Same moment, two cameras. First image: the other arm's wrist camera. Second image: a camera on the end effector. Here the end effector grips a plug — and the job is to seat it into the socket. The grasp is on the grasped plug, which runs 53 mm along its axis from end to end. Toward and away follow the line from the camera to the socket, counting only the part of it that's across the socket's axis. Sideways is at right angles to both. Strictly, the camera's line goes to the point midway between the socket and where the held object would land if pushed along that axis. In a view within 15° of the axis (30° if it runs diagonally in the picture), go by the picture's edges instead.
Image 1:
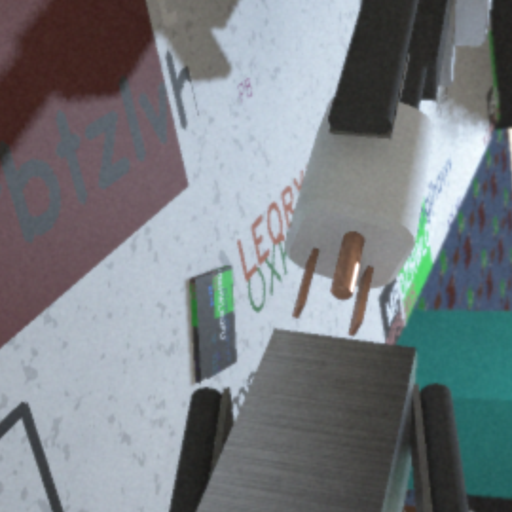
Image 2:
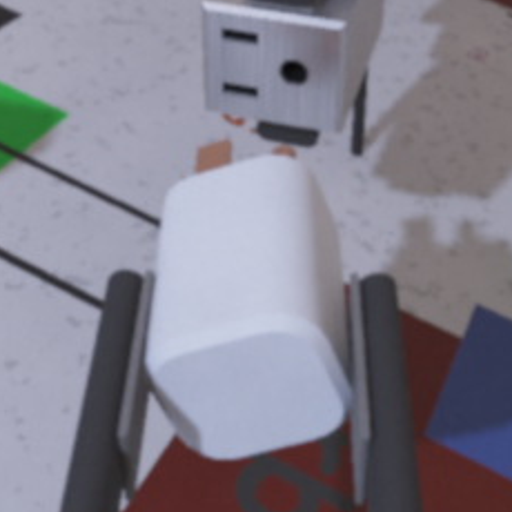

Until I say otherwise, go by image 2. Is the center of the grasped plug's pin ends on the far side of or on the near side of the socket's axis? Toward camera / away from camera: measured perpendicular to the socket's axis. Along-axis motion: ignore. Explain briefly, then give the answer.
Image 2: leading end at [253, 162], socket at [265, 68]
Image 1: leading end at [333, 309], socket at [349, 397]
Let g be the gap along the axis, d the offset away from image 2's camera, and s the offset to the right in image 2
s ≈ 6.3 mm
In image 2 it looks 16.3 mm out along the axis: 0.59 g + 0.81 d - 0.02 s = 16.3
In image 1 it looks 16.1 mm out along the axis: 0.73 g - 0.38 d + 0.57 s = 16.1
Solving: g = 20.1 mm, d = 5.7 mm
Answer: Far side
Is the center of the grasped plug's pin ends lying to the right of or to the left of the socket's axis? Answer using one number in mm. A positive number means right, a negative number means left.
+6.3
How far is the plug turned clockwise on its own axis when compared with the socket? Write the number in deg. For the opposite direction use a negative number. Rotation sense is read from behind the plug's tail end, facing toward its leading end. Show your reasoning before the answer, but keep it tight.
Across its leading end, its midline runs from [211, 174] to [295, 150]
Matched to the socket, that would run from [208, 162] to [297, 162]
So it's rolled about 20° counterclockwise
Answer: -20
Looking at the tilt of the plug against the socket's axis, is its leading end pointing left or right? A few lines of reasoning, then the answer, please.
Leading end at [253, 162]
50 mm back along its center line: [250, 382]
If it were straight, that would be at [151, 368]
The difference has a component of 93.6 px right
At about 6.96 px/mm, that's 93.6 / 6.96 = 13.4 mm
Its tail end leans asin(13.4 / 50) = 16° that way, so its leading end points left
Answer: Left
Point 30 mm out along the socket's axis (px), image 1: [377, 297]
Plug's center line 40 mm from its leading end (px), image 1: [366, 168]
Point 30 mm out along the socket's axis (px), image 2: [216, 157]
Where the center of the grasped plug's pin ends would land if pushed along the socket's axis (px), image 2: [282, 103]
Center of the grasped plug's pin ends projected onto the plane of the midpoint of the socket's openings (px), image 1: [309, 377]
